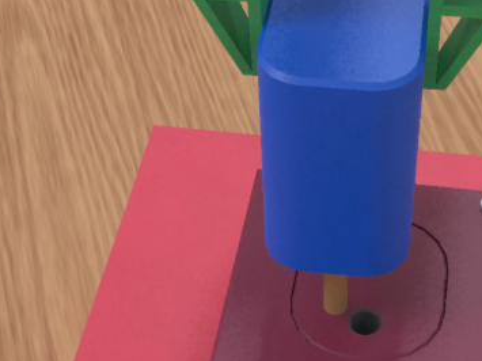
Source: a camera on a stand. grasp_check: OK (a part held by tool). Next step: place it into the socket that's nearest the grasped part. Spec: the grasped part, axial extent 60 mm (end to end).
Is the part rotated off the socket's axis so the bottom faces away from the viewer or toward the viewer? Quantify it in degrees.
0°
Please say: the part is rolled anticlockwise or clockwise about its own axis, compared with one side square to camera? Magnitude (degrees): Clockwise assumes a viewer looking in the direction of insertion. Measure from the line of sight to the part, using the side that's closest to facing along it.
5° clockwise
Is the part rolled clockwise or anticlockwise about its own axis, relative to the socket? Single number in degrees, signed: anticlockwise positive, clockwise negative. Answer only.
+1
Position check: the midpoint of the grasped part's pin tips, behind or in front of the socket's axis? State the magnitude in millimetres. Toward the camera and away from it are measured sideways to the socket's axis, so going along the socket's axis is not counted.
2 mm behind
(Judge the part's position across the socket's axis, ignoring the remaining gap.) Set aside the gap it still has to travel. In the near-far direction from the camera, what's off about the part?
It's too far from the camera.
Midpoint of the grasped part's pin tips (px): [340, 269]
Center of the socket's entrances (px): [370, 283]
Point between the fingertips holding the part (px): [346, 65]
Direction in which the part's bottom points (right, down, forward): [-0.01, 0.69, 0.72]
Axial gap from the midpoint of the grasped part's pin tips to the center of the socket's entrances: 2 mm
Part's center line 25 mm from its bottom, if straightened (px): [342, 177]
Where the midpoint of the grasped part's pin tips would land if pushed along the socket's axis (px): [340, 276]
